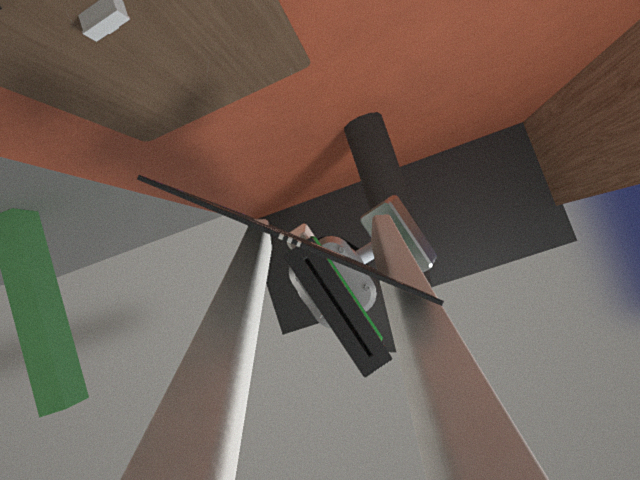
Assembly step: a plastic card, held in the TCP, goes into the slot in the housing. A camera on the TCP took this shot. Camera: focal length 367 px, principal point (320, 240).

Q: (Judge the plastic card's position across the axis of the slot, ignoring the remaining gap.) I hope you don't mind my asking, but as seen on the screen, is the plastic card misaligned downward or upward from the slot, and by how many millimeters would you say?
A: Upward, 30.9 mm
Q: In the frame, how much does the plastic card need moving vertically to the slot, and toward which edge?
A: 30.9 mm, toward the bottom edge
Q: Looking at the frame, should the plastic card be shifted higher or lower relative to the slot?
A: Lower
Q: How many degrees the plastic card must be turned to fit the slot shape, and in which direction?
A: 33.8° clockwise
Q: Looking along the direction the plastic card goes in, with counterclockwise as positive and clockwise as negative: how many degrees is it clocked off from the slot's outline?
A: 33.8°
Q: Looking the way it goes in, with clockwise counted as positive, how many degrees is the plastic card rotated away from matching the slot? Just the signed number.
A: -33.8
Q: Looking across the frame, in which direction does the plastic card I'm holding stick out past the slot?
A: To the left.
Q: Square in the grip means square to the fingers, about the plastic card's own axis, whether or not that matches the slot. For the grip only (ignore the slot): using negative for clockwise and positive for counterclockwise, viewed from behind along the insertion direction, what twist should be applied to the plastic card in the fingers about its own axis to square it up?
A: 24.7°
